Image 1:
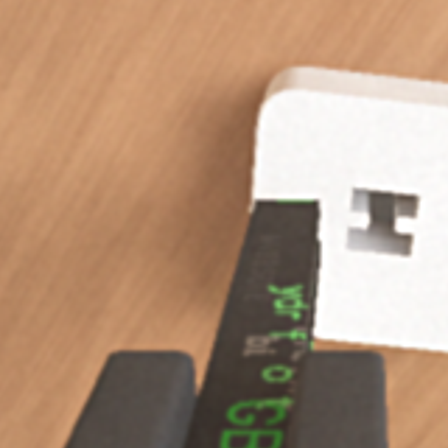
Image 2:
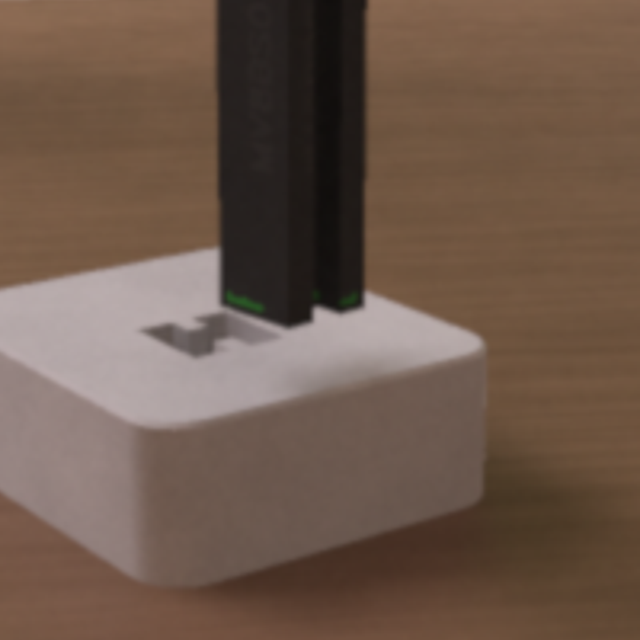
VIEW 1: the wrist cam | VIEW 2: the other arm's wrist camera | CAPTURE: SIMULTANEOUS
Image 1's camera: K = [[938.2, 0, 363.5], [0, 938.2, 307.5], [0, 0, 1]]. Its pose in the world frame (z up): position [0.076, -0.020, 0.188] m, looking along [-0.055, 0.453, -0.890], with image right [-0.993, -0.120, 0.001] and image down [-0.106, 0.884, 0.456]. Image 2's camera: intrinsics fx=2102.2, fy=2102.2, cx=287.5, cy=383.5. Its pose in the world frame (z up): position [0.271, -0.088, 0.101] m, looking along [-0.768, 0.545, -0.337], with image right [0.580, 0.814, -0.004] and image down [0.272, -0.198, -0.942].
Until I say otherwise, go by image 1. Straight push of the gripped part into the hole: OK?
Not yet. Turn the gripped part 7 degrees clockwise, as seen from its rear end. Move the gripped part 17 mm to the right and 1 mm away from the viewer. Then push it straight in.
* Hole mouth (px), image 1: (382, 222)
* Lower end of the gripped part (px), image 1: (289, 228)
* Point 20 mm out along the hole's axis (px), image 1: (384, 266)
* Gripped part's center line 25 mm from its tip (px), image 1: (278, 288)
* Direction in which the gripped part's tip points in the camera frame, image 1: [0.00, -0.46, 0.89]
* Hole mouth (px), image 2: (210, 333)
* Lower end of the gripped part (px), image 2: (292, 307)
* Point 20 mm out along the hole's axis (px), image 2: (207, 175)
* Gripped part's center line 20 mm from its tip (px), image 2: (291, 137)
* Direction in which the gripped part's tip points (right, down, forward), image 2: [0.00, 0.94, 0.34]
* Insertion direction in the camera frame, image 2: [0.00, 0.94, 0.34]
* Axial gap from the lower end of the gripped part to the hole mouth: 8 mm
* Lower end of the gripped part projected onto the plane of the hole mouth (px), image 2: (292, 371)
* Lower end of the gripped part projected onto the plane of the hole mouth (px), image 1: (292, 212)
